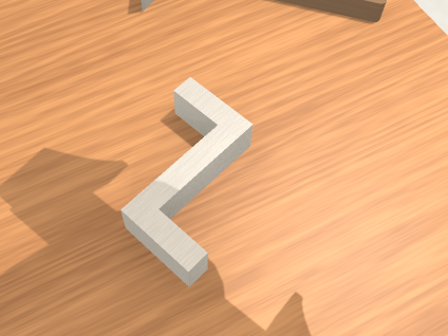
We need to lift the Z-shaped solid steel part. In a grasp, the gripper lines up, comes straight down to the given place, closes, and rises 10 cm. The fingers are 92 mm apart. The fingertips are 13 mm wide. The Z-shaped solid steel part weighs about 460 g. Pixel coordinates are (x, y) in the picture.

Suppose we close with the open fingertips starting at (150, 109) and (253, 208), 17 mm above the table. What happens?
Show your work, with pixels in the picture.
Way in: clear.
The fingers overlap it by 7 mm from their tips.
Width at the pads: 15 mm
Once gripped, the pads press on it head-on.
Weight: about 460 g
Center of mass: (189, 175), 11 mm horizontally from the middle of where it's gripped
The pads can hold that.
Answer: It's held firmly, and lifts cleanly.
